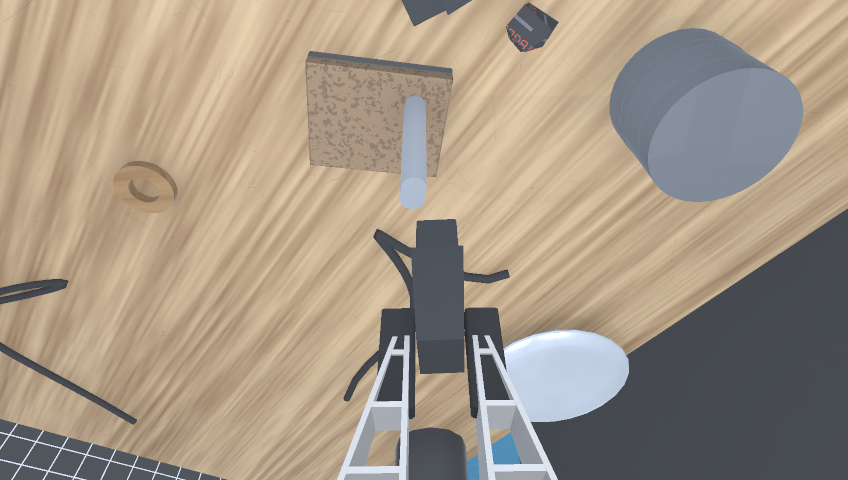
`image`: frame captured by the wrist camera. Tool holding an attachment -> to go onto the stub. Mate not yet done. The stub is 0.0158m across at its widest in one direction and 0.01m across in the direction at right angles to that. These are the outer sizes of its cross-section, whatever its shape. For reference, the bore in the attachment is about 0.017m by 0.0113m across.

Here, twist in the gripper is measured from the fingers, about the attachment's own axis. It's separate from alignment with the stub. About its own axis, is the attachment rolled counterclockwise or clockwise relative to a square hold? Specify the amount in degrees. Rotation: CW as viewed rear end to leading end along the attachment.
Counterclockwise, 3°
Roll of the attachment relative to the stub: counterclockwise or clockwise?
Counterclockwise
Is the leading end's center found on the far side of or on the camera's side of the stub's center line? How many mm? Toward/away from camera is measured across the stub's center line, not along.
Far side, 3.7 mm
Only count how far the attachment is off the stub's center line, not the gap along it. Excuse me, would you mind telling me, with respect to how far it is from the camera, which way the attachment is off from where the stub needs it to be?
Too far from the camera
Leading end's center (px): (437, 239)
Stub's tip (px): (413, 193)
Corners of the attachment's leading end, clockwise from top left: (416, 220), (456, 218), (456, 257), (419, 258)
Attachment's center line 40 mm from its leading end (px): (440, 331)
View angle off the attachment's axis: 44°
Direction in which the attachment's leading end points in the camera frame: [-0.02, -0.69, 0.72]
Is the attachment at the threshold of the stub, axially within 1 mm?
No
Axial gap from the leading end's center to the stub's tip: 21.8 mm
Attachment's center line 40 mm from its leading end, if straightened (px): (440, 331)
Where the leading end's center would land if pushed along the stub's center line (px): (435, 200)
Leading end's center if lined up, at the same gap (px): (412, 232)
